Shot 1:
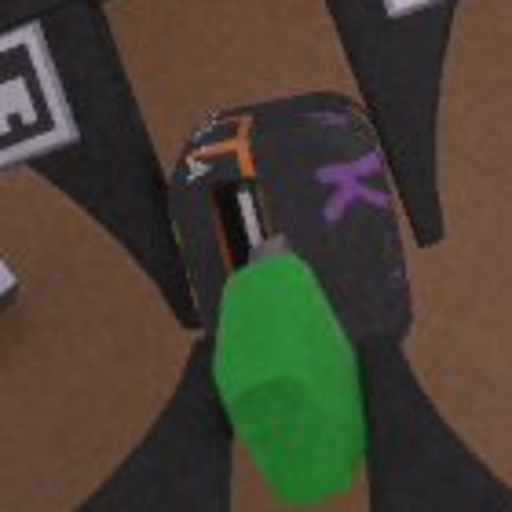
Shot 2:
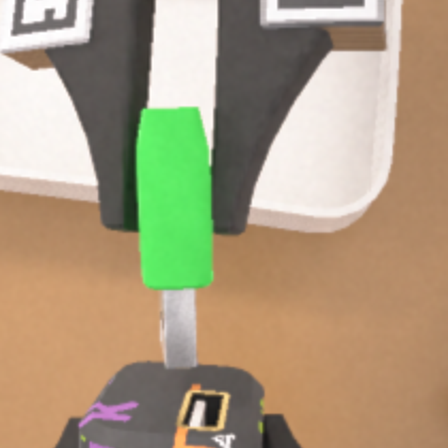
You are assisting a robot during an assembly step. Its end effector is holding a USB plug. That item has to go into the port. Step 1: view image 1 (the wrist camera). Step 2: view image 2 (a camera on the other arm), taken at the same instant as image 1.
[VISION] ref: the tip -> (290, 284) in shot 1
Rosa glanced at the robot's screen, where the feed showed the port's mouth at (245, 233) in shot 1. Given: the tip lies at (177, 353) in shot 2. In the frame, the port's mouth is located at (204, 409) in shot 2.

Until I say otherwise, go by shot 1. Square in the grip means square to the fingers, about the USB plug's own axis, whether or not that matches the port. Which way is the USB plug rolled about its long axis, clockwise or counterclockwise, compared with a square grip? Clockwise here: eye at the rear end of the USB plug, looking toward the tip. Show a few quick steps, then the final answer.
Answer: Across its tip, its midline runs from (272, 292) to (307, 276)
Square in the fingers, that would run from (270, 284) to (309, 284)
So it's rolled about 25° counterclockwise
=> Counterclockwise
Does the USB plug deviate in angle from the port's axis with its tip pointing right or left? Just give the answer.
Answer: Left
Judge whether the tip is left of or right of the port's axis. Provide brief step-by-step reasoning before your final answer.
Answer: Tip at (290, 284), port at (245, 233)
Gap along the axis ≈ 6.8 mm
Pushed straight in, it lands at (292, 260)
Its miss has a component of 50.0 px right
Scale that way ≈ 8.39 px/mm
Offset = 50.0 / 8.39 = 6.0 mm
=> Right
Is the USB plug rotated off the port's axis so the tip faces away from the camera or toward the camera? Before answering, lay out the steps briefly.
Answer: If it were straight, the USB plug would be seen about 25° from end-on
It's seen about 22° from end-on
Its rear end leans 25 - 22 = 3° toward the camera, so its tip points away from the camera
=> Away
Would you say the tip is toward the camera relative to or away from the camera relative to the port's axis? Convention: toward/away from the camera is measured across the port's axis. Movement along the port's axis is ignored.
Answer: Away
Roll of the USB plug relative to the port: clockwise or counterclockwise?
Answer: Counterclockwise
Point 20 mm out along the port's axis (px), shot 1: (230, 308)
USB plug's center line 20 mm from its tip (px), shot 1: (290, 360)
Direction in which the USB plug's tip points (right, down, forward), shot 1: [-0.01, -0.19, 0.98]
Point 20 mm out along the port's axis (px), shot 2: (209, 274)
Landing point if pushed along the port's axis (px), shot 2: (176, 395)
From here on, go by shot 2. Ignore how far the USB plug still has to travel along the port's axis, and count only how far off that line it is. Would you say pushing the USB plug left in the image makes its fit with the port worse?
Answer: Yes
